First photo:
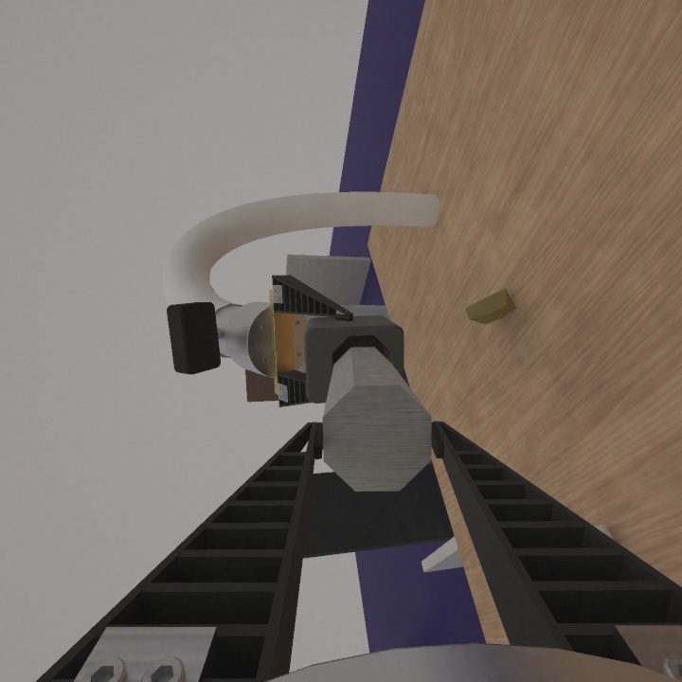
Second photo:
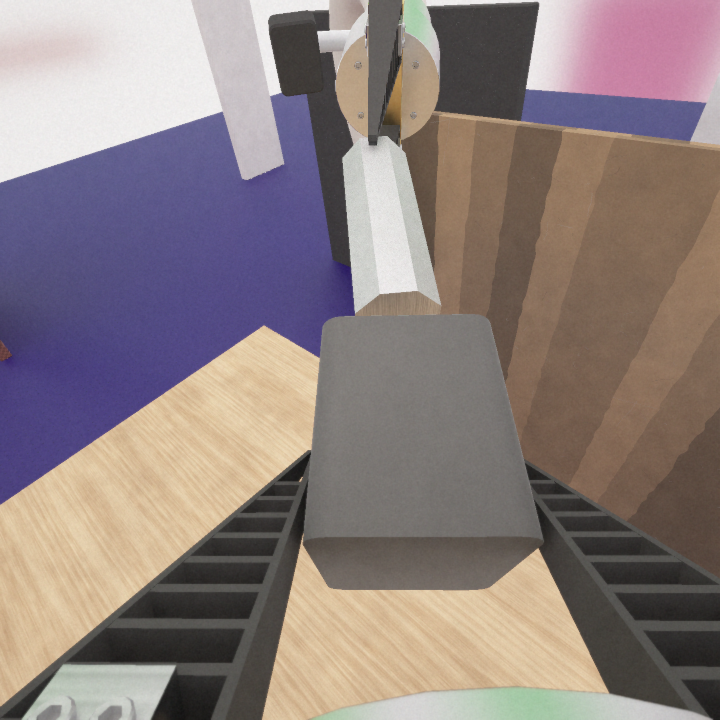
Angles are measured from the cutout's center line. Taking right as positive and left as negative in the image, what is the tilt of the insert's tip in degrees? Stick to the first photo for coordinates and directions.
4°

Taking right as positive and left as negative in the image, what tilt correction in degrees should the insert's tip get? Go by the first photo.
-4°

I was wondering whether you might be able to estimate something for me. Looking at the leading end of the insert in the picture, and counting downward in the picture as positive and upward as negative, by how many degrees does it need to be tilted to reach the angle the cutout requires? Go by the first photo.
-4°

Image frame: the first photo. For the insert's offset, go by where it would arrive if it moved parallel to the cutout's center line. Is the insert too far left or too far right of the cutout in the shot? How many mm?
Left, 3.1 mm
